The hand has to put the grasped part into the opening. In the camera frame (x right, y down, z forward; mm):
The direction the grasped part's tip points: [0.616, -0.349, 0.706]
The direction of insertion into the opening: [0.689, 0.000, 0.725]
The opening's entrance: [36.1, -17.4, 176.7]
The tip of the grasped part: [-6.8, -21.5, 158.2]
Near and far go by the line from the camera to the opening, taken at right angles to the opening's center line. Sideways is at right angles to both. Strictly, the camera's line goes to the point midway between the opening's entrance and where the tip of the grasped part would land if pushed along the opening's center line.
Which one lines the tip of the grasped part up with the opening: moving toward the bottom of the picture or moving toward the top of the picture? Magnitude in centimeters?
0.06 cm down
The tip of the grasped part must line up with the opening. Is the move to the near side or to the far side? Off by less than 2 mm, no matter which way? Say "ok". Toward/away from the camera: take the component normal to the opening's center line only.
near side
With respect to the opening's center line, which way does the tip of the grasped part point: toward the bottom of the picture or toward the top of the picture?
up
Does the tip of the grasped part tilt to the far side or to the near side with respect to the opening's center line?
far side
